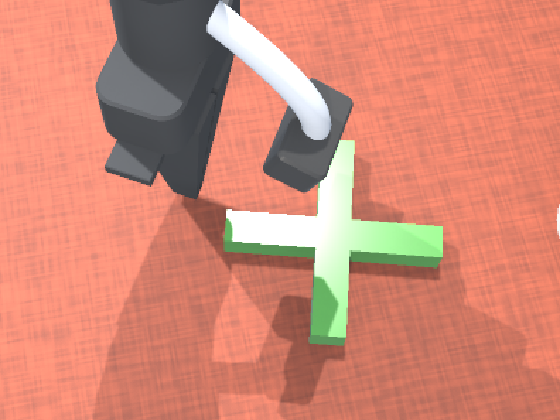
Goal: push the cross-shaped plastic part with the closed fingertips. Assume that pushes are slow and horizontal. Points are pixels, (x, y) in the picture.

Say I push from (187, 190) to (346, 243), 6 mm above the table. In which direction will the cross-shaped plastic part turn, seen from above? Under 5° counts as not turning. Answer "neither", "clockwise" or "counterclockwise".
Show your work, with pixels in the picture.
In the picture, it goes mostly right.
The center of mass is at (332, 239).
The push's line passes through the center of mass.
Pushing right, through the center of mass, slides it with almost no turn.
Answer: neither
